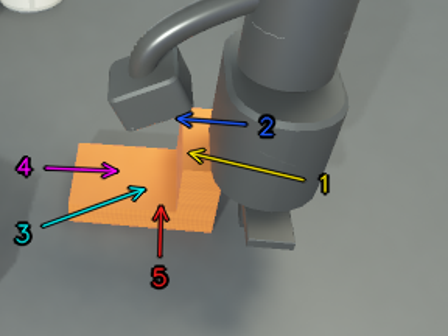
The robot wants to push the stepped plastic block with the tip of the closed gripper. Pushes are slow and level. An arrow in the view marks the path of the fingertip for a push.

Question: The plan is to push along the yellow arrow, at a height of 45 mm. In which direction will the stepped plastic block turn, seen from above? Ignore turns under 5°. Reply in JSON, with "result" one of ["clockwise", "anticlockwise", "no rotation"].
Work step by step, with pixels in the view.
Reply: The push goes from (303, 179) to (190, 153).
In the view, it goes mostly left.
The center of mass is at (161, 176). Projected to the push's height, it's at (165, 146).
The push's line passes through the center of mass.
Pushing left, through the center of mass, slides it with almost no turn.
Answer: {"result": "no rotation"}
